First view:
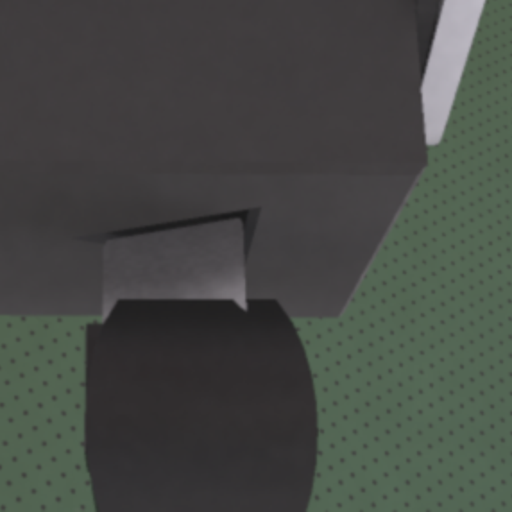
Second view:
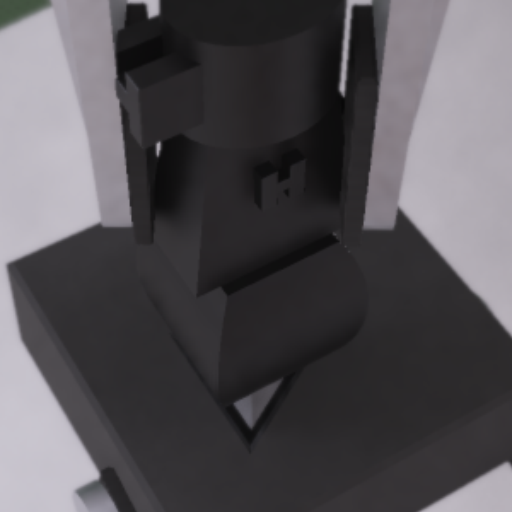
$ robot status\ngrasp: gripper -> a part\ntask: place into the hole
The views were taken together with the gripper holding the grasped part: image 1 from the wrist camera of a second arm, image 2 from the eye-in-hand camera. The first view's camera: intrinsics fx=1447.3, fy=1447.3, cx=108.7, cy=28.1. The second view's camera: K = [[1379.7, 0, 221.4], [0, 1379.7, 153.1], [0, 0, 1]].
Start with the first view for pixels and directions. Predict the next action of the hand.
It's lined up and straight, so slide it straight in.
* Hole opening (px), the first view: [191, 239]
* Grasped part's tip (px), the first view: [192, 240]
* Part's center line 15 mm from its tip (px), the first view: [196, 428]
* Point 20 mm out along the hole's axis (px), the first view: [195, 493]
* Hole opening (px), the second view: [248, 371]
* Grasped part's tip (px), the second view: [249, 371]
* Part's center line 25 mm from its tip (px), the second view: [251, 224]
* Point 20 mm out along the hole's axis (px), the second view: [250, 256]
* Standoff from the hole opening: 0 mm
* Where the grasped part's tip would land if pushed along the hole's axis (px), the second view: [249, 372]
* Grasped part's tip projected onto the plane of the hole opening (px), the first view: [192, 238]
